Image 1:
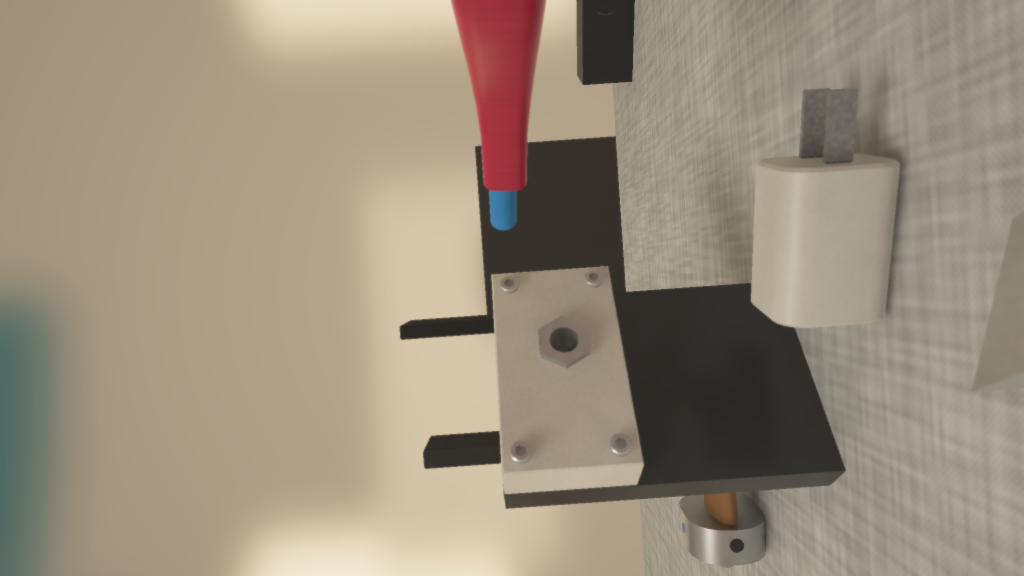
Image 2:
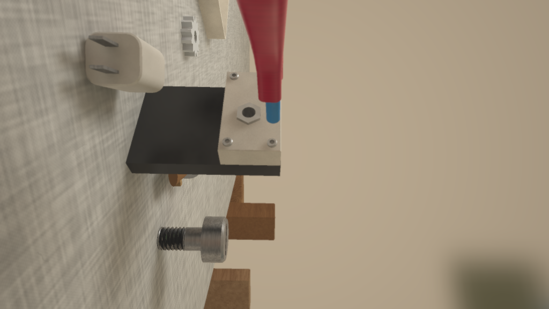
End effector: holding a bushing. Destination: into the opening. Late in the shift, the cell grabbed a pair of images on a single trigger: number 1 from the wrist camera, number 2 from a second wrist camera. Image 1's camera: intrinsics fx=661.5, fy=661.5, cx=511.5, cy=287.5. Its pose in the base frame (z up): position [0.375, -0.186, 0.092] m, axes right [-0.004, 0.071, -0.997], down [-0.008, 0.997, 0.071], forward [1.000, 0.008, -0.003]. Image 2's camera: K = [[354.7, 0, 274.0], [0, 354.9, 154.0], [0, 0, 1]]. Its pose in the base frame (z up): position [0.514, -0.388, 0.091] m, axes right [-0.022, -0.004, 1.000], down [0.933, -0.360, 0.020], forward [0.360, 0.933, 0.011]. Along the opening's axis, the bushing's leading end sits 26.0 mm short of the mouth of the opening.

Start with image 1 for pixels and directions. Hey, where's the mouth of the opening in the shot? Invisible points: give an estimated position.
[564, 339]

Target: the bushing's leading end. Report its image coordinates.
[503, 220]

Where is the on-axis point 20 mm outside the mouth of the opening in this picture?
[566, 302]

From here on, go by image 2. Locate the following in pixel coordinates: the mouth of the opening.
[248, 112]

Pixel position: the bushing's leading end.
[273, 118]

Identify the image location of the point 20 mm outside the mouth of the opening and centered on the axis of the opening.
[247, 90]

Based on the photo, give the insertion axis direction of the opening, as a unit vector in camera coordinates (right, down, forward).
[-0.02, 0.55, 0.84]

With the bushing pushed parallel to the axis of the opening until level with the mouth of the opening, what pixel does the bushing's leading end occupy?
[272, 145]

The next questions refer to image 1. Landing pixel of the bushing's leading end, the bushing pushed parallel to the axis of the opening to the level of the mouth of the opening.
[507, 274]

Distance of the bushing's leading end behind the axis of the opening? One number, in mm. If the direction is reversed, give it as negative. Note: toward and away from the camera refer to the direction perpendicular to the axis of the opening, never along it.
25

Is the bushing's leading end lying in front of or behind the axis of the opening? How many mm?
Behind, 25 mm

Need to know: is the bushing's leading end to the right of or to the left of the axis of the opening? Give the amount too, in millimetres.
Left, 17 mm

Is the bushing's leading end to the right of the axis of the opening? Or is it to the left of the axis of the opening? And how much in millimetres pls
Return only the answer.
Left, 17 mm
